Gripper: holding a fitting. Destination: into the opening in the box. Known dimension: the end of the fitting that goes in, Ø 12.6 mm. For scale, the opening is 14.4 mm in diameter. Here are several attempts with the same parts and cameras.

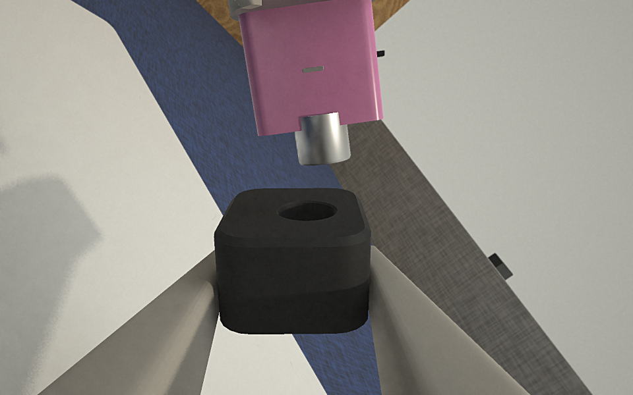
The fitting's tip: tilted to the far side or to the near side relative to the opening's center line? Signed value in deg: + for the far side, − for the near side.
-5.0

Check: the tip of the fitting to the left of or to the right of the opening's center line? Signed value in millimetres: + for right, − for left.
+4.5
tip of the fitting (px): [325, 160]
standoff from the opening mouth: 12.5 mm

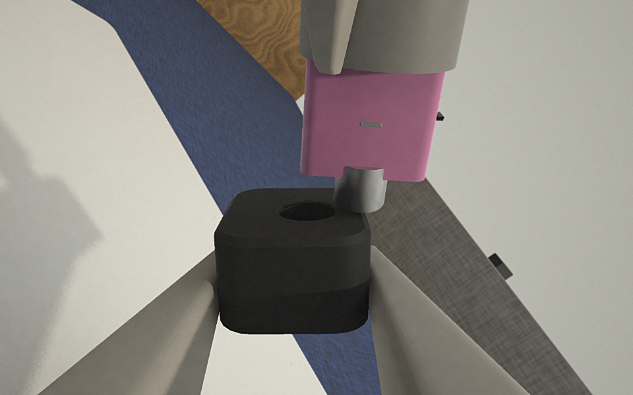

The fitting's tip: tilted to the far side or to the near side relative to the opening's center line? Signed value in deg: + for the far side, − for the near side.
+9.1

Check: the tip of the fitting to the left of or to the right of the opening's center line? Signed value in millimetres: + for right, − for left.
+12.8
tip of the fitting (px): [358, 201]
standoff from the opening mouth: 2.2 mm

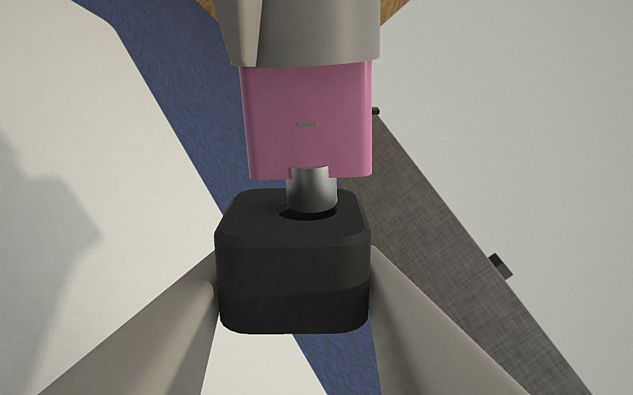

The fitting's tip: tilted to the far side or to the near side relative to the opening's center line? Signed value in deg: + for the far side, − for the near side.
+3.4

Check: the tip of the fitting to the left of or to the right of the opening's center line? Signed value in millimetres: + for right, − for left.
+1.4
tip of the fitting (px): [312, 203]
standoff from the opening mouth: 1.1 mm
